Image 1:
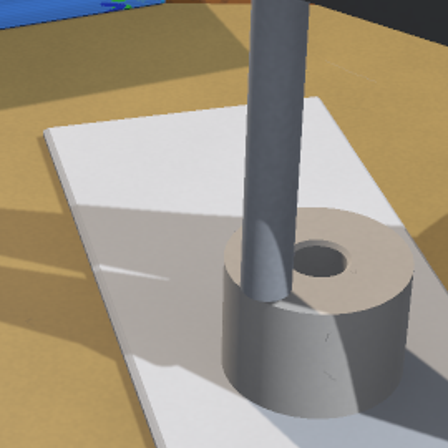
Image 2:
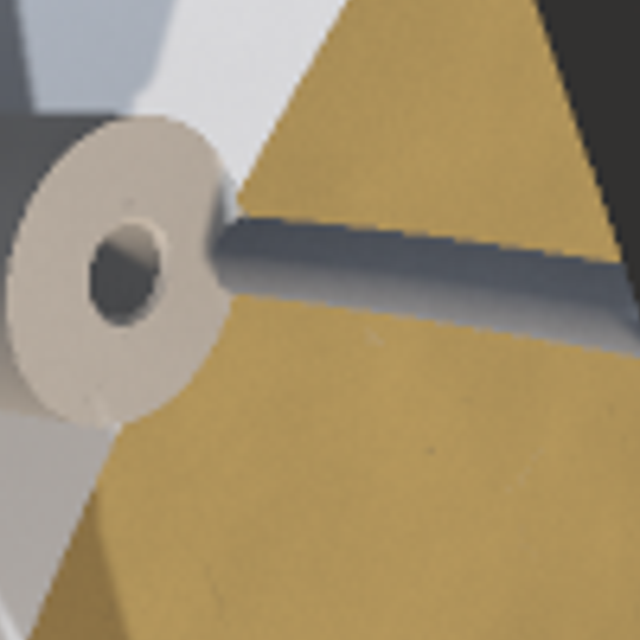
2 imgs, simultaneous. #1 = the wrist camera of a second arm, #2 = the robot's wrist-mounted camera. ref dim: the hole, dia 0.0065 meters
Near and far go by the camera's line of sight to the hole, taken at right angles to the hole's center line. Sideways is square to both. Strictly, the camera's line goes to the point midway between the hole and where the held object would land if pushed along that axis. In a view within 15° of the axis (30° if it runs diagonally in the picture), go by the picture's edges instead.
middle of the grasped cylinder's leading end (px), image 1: [266, 286]
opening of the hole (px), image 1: [318, 258]
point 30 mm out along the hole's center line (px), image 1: [334, 16]
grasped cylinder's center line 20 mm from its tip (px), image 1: [274, 127]
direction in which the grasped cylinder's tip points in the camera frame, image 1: [-0.02, 0.82, 0.57]
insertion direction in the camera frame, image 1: [-0.02, 0.83, 0.56]
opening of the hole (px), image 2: [130, 271]
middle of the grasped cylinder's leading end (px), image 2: [242, 254]
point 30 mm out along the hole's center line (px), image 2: [502, 326]
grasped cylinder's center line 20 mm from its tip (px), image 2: [477, 284]
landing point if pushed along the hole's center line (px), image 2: [229, 253]
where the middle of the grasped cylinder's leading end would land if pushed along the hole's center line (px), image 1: [265, 295]
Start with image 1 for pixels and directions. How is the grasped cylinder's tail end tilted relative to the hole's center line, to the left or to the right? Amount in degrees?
0.4° right
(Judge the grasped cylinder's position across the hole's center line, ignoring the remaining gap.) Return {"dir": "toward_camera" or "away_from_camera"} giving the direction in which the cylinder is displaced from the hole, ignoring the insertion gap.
{"dir": "toward_camera"}
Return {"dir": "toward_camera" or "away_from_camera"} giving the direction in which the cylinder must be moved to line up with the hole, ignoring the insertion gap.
{"dir": "away_from_camera"}
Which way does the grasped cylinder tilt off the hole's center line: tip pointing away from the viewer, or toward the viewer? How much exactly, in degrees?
0.6° away
